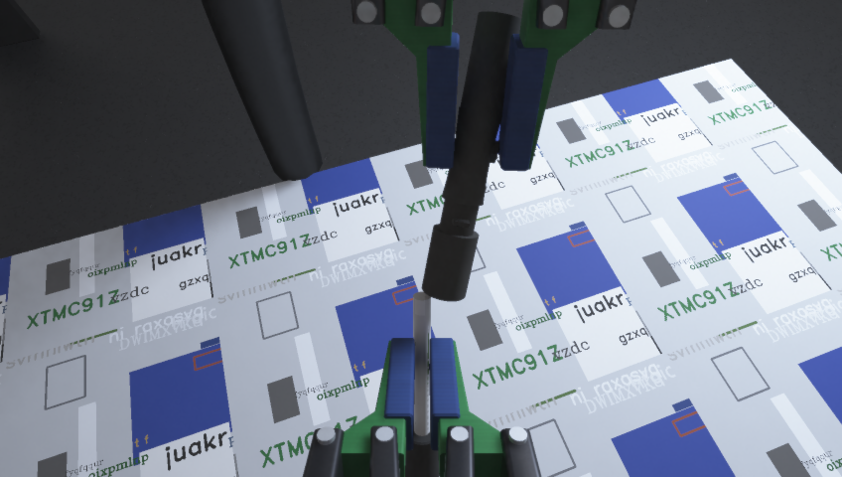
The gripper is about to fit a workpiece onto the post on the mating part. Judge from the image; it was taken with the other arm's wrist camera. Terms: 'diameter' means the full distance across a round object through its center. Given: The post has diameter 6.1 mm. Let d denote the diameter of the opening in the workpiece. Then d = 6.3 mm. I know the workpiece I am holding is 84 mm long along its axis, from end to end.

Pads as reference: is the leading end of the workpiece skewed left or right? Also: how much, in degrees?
Left, 8.6 degrees
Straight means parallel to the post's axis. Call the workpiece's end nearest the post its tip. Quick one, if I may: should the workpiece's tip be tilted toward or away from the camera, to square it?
Away
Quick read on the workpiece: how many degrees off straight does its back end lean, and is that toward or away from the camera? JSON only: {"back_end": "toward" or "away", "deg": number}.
{"back_end": "away", "deg": 5.0}
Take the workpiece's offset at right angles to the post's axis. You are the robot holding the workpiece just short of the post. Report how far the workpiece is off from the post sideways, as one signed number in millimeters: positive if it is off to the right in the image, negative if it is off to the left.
+7.1 mm
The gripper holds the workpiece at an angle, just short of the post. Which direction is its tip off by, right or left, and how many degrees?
Left, 10.0 degrees
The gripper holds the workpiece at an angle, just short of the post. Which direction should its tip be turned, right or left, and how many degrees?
Right, 10.0 degrees
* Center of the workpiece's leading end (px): [443, 292]
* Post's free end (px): [422, 296]
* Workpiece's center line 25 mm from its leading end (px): [458, 219]
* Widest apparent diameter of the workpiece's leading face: 45 px
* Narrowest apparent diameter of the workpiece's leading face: 17 px
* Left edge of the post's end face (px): [413, 295]
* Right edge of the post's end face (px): [431, 296]
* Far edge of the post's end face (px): [422, 291]
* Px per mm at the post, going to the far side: 1.4
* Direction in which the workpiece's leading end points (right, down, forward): [-0.18, 0.94, 0.29]
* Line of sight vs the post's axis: 61.7 degrees
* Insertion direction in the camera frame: [0.00, 0.93, 0.37]
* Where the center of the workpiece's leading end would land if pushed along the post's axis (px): [443, 296]
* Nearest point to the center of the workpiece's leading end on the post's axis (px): [422, 291]
